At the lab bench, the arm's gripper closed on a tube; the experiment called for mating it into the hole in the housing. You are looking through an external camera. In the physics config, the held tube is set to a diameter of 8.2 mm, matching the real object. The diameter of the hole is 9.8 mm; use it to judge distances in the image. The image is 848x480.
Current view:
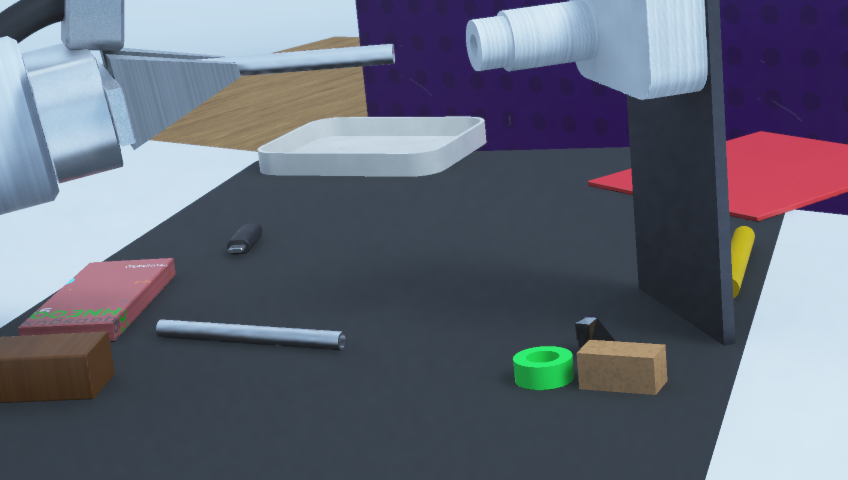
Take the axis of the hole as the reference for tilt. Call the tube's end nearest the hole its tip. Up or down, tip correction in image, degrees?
Up 3°
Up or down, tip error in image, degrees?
Down 3°
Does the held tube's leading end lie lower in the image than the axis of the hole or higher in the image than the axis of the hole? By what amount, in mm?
Higher, 1.4 mm
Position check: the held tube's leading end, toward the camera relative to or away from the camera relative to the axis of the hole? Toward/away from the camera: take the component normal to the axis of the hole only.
Toward
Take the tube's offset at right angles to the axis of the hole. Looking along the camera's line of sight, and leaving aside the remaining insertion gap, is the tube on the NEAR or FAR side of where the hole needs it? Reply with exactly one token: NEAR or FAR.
NEAR
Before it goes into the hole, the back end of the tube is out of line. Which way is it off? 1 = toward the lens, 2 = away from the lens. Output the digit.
2
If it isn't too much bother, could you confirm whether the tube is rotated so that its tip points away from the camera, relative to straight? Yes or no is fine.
No
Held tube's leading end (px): (393, 53)
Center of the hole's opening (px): (473, 45)
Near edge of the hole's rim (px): (477, 45)
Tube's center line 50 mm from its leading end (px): (273, 63)
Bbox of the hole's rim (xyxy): [470, 33, 477, 57]
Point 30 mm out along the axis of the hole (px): (404, 55)
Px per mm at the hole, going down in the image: 2.4
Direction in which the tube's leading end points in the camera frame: [0.99, -0.07, -0.11]
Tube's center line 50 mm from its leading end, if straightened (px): (273, 70)
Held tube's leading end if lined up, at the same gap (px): (392, 57)
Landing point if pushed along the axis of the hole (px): (475, 42)
